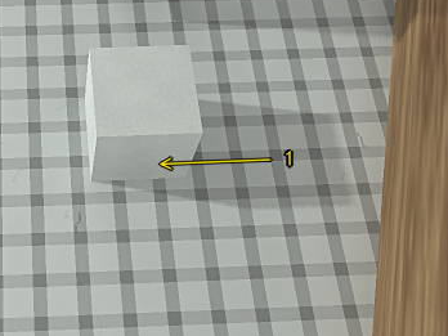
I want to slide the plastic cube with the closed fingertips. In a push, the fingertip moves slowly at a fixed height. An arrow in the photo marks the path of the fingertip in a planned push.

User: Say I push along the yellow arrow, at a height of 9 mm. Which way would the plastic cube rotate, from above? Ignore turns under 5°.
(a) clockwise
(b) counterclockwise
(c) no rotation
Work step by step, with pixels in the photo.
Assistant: The push goes from (270, 159) to (160, 164).
In the photo, it goes mostly left.
The center of mass is at (138, 114). Projected to the push's height, it's at (136, 126).
The push's line passes below the center of mass.
Pushing left, below the center of mass, turns it clockwise.
Answer: a
